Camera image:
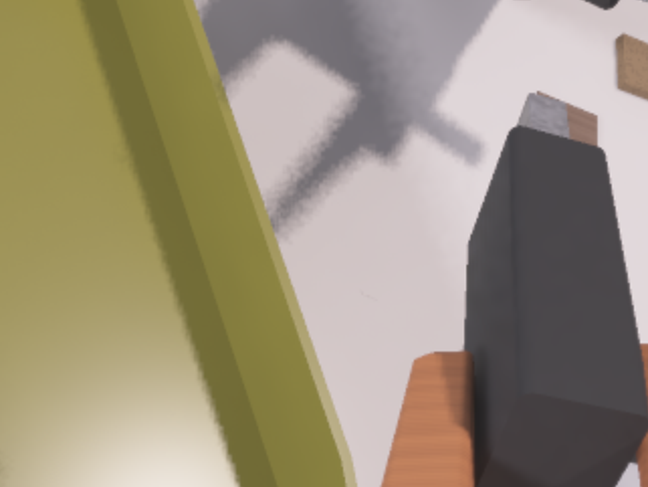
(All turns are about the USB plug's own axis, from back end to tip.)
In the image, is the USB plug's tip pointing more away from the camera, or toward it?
Away
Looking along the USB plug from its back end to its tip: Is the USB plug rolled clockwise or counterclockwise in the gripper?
Clockwise
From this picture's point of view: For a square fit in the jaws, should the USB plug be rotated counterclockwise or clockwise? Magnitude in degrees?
19 deg counterclockwise
